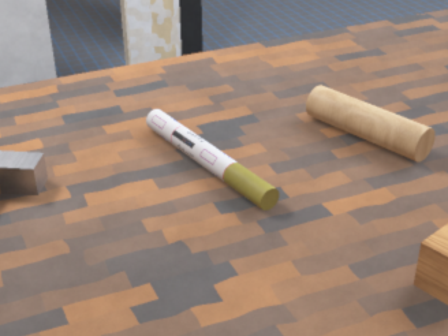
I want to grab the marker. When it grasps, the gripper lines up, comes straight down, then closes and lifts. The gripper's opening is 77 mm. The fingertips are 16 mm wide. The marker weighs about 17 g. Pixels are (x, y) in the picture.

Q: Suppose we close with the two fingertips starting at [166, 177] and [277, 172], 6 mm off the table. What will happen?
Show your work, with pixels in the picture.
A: Way in: clear.
The fingers overlap it by 10 mm from their tips.
Width at the pads: 26 mm
Once gripped, the pads press on it head-on.
Weight: about 17 g
Center of mass: [207, 155], 28 mm horizontally from the middle of where it's gripped
The pads can hold that.
Answer: It's held firmly, and lifts cleanly.
